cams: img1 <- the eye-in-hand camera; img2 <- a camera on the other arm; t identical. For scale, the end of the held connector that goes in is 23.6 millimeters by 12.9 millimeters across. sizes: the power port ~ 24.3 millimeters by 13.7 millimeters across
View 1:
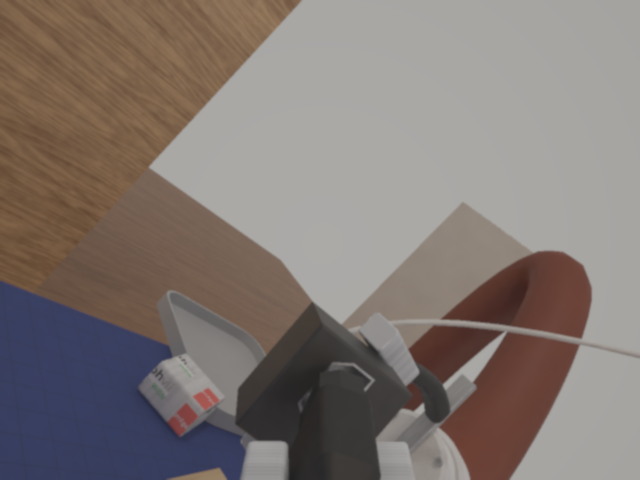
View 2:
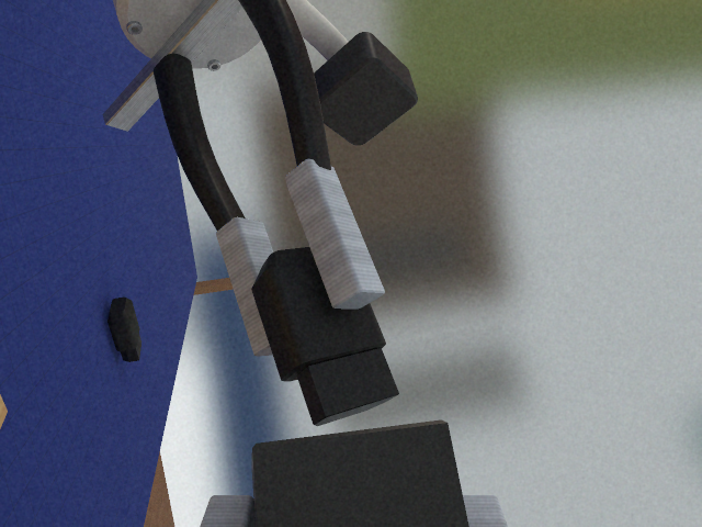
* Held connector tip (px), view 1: (328, 400)
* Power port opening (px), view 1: (332, 396)
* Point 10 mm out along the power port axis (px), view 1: (337, 409)
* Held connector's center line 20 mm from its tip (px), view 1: (329, 443)
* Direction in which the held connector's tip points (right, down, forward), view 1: [0.01, -0.31, 0.95]
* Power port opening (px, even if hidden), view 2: (359, 441)
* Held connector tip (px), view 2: (353, 412)
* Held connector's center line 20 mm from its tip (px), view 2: (328, 343)
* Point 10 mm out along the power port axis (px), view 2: (353, 402)
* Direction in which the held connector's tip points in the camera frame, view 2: [0.35, 0.88, -0.33]
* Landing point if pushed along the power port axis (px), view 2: (357, 443)
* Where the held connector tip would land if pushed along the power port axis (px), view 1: (325, 390)

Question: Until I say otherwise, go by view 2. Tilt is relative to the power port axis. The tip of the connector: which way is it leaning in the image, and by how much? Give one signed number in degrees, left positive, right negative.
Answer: -12°

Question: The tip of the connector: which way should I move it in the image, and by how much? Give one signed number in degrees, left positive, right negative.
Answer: 12°

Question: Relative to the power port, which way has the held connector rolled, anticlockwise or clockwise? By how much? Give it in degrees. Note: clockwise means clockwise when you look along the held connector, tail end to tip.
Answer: Anticlockwise, 19 degrees

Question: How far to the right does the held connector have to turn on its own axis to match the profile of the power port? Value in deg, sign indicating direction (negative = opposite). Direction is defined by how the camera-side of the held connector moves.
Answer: -19

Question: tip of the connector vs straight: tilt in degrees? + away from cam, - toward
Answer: +3°

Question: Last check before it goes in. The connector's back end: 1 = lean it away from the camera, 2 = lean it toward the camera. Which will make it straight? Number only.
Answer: 1

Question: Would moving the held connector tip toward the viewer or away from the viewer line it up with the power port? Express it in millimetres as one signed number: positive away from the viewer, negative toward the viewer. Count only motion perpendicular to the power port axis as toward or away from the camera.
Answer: -3.2

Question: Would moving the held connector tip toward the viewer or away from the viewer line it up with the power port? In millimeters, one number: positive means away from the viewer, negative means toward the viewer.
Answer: -3.2
